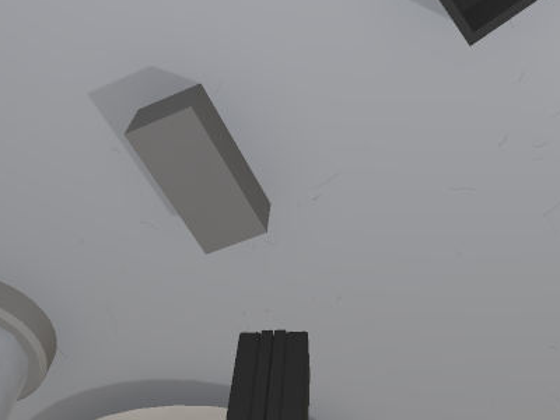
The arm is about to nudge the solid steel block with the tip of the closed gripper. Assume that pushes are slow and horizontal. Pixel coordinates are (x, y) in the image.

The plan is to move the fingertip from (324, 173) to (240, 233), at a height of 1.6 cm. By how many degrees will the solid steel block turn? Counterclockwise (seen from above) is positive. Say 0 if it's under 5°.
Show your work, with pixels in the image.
In the image, it goes mostly left.
The center of mass is at (203, 172).
The push's line passes below the center of mass.
Pushing left, below the center of mass, turns it clockwise.
Answer: -25
